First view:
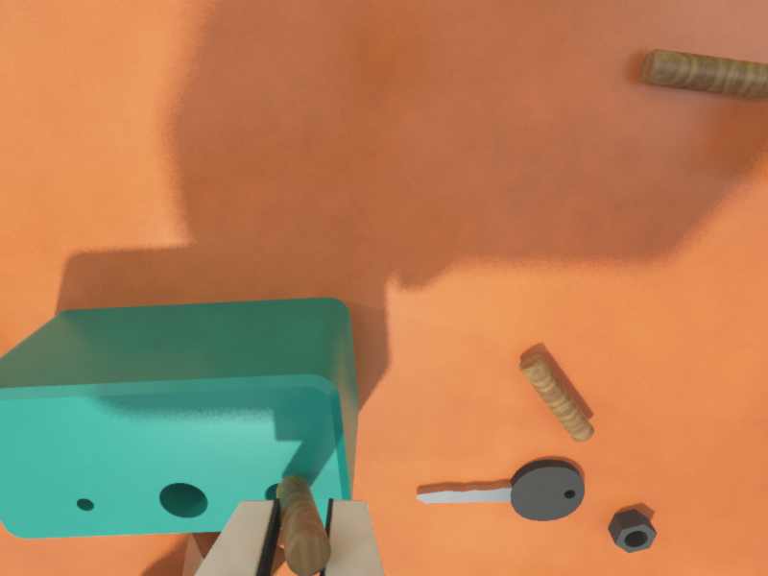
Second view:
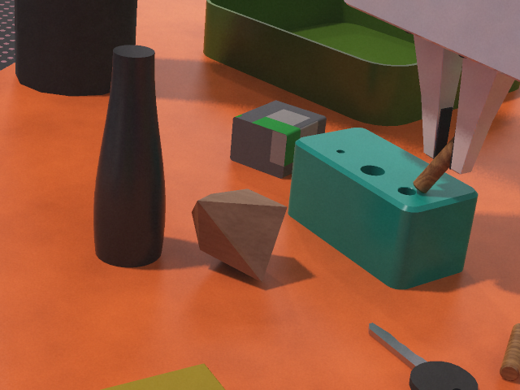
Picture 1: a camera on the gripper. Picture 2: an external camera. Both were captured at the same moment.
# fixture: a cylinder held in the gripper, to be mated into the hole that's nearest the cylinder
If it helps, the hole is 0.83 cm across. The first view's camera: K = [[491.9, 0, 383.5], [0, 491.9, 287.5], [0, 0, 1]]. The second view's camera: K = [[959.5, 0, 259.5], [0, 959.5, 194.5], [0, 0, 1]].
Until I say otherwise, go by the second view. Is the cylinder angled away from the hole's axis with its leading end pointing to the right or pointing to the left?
Left
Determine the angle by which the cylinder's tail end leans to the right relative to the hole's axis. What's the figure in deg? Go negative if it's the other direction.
+31.3
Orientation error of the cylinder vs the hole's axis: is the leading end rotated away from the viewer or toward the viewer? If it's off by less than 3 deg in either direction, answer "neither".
Toward
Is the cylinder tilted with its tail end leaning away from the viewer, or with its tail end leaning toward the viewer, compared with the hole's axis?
Away
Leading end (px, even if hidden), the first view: [292, 490]
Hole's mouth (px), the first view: [282, 496]
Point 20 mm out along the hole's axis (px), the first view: [264, 574]
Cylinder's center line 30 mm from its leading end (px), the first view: [306, 543]
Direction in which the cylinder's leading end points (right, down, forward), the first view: [-0.26, 0.08, 0.96]
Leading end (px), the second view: [418, 188]
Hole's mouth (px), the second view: [407, 190]
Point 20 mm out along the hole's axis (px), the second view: [413, 150]
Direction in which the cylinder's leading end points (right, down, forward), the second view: [-0.60, 0.73, 0.32]
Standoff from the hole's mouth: 1.8 mm
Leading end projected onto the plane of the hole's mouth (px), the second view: [418, 192]
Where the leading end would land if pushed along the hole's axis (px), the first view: [294, 484]
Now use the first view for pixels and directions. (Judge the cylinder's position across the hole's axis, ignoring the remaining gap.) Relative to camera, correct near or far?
Far
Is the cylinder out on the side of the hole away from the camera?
No
